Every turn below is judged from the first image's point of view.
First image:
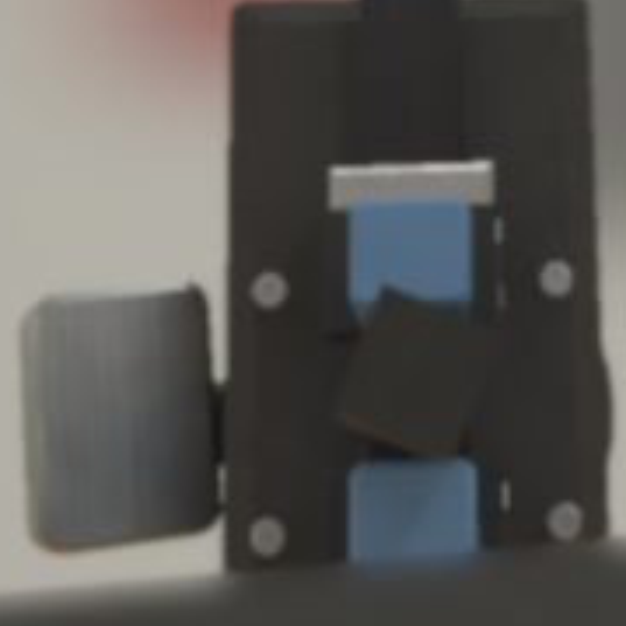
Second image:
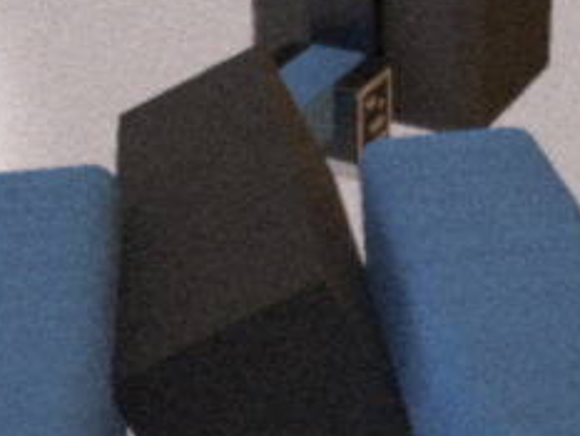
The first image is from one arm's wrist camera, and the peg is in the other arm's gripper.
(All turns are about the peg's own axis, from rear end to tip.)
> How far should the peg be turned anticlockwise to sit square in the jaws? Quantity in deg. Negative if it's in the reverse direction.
23
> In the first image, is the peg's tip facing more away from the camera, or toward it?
toward
